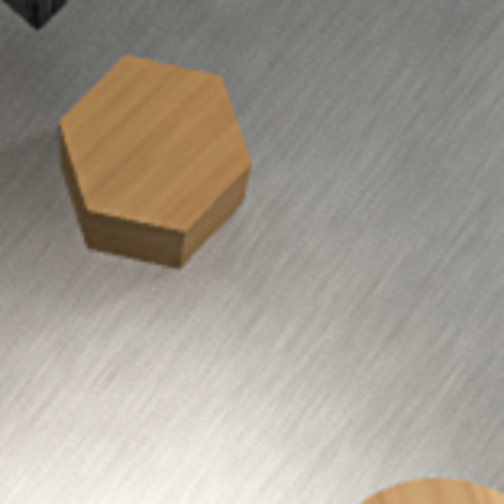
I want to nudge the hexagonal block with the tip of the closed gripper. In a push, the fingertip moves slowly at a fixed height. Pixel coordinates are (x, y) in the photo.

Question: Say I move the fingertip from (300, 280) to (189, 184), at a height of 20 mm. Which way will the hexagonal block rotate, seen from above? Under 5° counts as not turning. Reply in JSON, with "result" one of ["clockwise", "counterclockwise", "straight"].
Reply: {"result": "straight"}
